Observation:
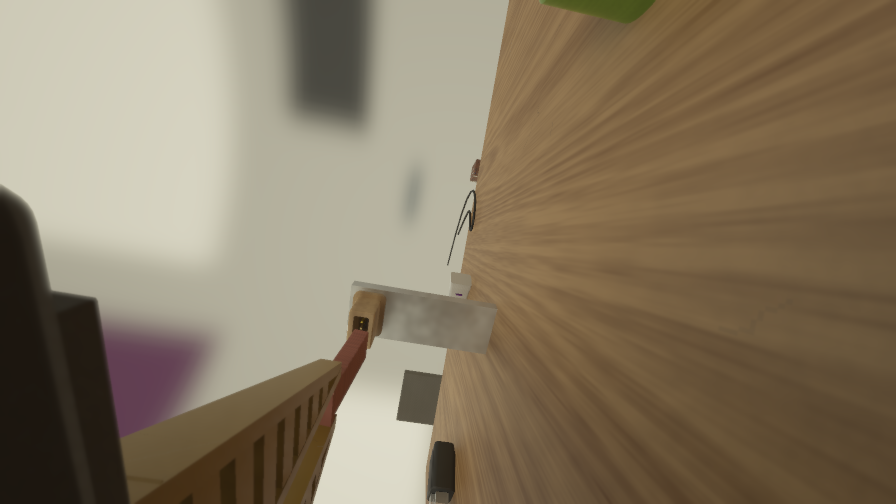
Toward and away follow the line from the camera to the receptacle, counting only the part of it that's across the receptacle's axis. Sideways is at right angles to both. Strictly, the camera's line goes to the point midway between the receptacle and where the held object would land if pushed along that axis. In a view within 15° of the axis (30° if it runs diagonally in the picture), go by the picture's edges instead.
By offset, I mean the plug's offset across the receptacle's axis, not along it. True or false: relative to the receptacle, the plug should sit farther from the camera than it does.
True
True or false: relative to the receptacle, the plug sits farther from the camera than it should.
False
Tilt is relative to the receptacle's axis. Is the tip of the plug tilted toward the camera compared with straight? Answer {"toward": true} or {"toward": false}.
{"toward": true}
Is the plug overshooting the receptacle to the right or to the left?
right
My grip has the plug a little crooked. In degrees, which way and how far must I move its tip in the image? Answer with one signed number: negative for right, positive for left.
5°
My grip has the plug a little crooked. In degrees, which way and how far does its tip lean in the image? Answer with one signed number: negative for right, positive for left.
-5°
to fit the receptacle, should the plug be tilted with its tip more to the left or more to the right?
left
